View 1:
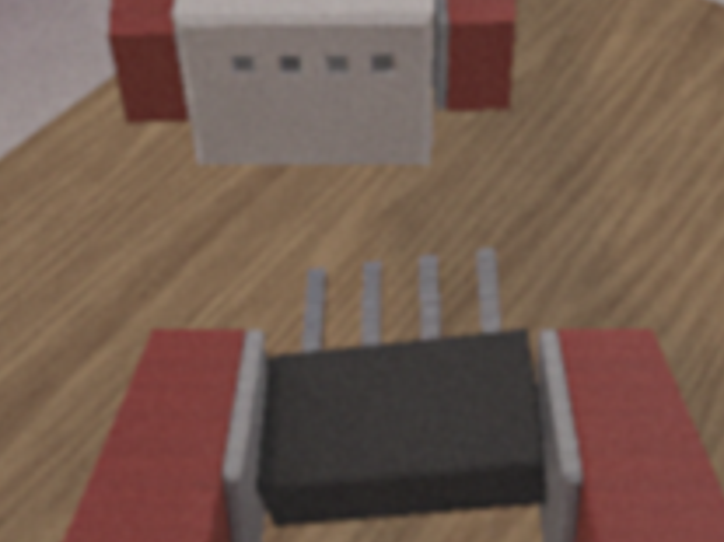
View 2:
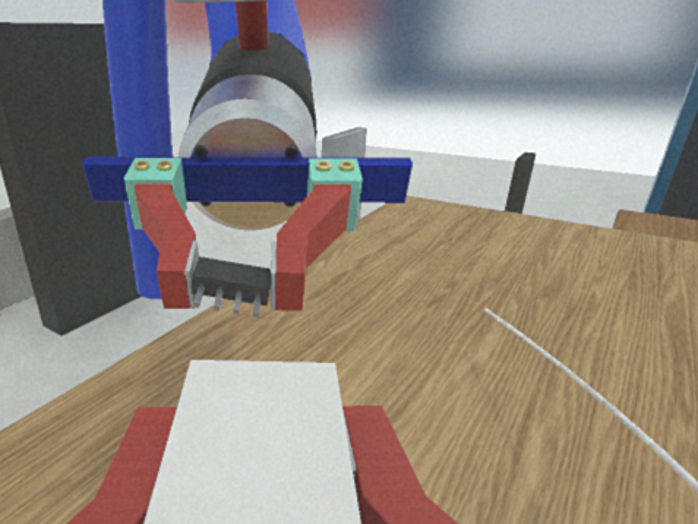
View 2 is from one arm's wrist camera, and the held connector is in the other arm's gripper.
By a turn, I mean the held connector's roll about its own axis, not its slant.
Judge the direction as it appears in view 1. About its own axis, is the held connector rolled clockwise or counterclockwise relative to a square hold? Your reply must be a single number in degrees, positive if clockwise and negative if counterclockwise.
-10
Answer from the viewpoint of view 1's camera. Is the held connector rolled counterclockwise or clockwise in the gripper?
Counterclockwise
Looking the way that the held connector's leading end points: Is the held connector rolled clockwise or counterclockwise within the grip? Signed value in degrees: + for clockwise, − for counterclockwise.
-10
